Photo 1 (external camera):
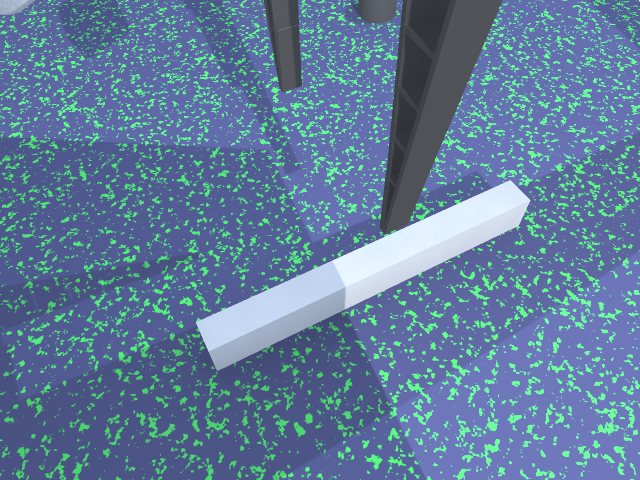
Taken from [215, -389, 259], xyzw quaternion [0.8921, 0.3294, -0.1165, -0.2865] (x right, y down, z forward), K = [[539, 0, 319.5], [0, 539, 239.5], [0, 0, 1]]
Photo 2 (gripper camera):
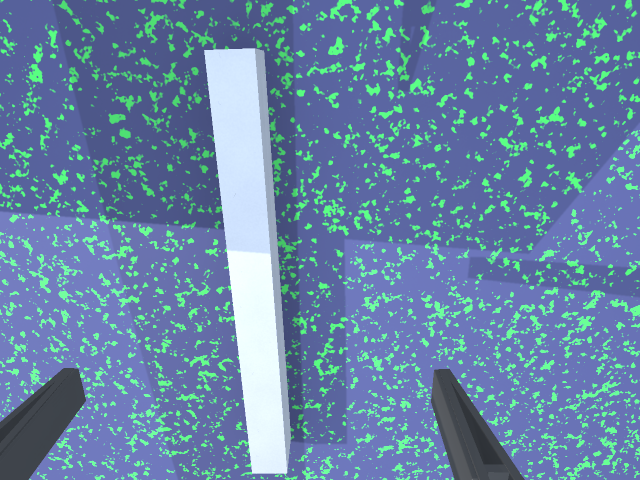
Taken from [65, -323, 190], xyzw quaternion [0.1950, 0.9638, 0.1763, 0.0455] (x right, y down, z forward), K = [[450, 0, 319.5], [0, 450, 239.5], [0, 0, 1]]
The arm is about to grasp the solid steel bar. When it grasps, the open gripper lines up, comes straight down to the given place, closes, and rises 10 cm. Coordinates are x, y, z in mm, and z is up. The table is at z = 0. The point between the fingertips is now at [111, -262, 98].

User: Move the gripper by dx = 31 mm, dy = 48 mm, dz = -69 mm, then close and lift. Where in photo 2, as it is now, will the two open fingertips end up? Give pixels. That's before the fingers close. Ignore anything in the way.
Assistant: [165, 386] and [365, 386]

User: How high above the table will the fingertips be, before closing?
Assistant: 29 mm

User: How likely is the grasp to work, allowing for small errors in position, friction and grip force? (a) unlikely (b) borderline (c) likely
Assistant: a
